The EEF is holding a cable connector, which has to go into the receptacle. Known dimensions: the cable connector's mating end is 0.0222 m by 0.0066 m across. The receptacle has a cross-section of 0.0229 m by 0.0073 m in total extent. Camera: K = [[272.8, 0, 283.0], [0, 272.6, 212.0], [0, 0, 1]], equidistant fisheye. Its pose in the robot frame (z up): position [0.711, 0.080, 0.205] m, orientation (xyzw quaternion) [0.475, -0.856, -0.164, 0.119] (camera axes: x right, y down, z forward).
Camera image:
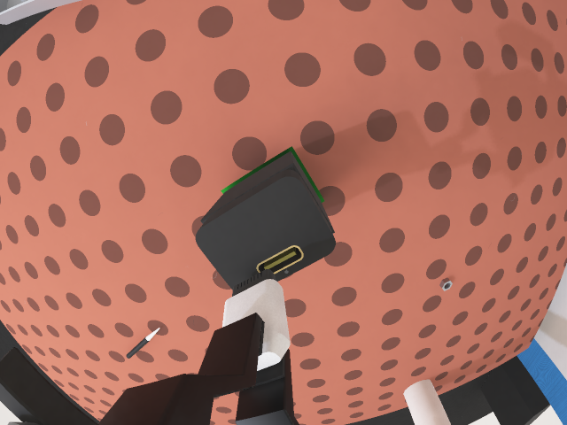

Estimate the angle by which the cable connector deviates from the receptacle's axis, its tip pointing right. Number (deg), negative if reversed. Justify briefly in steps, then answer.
Tip at [253, 282]
10 mm back along its center line: [253, 295]
If it were straight, that would be at [251, 293]
The difference has a component of 2.4 px right
At about 2.21 px/mm, that's 2.4 / 2.21 = 1.1 mm
Its tail end leans asin(1.1 / 10) = 6° that way, so its tip points left
Final answer: -6

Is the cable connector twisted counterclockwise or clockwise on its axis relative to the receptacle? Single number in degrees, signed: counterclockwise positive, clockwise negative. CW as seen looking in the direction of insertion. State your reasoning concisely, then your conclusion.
Across its tip, its midline runs from [235, 291] to [272, 271]
Matched to the receptacle, that would run from [235, 291] to [272, 271]
So it's rolled about 0°
Final answer: 0

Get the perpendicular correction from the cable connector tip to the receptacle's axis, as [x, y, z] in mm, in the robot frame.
[-0.4, -14.5, 0.0]

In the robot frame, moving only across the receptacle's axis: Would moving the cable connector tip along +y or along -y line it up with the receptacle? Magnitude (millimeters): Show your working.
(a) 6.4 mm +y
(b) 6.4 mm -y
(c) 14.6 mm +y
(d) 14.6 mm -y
Move right ≈ 11.6 mm, along [-0.63, -0.78, 0.07]
Move farther from the camera ≈ -8.8 mm, along [-0.77, 0.63, 0.08]
y: 11.6 × -0.78 + -8.8 × 0.63 = -14.6 mm
Final answer: d

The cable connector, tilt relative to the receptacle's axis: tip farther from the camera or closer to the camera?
Closer

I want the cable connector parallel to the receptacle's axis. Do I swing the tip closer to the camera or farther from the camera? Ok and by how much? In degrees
5° farther

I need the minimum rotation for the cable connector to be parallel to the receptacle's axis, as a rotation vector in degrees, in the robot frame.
[-1, 8, 0]

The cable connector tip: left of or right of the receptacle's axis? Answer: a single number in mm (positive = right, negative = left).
-11.6

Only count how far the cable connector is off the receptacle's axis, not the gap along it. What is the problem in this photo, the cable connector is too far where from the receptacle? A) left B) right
A

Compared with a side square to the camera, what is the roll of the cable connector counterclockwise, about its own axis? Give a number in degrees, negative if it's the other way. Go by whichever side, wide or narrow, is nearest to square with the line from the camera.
35

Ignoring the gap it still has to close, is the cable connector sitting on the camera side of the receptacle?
No
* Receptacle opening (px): [279, 261]
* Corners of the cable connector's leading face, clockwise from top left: [231, 287], [269, 267], [276, 276], [239, 295]
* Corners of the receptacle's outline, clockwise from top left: [256, 266], [296, 245], [303, 256], [264, 277]
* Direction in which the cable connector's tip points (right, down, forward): [-0.09, -0.41, 0.91]
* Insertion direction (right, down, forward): [0.01, -0.31, 0.95]
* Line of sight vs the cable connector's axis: 39°
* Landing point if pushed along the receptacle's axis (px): [255, 274]
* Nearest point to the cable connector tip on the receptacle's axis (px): [279, 269]
